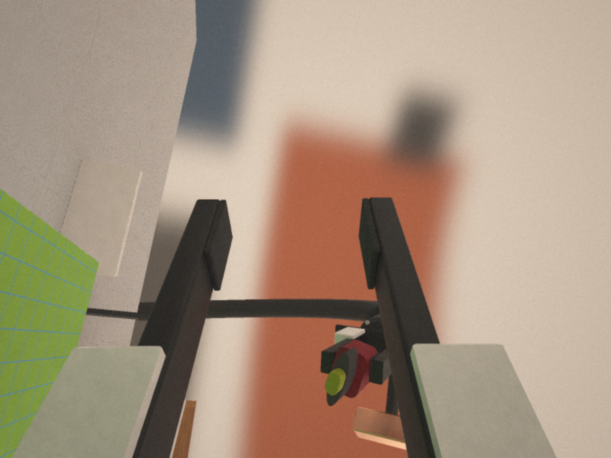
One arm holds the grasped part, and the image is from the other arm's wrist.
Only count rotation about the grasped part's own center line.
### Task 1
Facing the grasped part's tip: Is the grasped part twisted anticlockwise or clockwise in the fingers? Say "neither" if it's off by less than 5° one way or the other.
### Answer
Clockwise
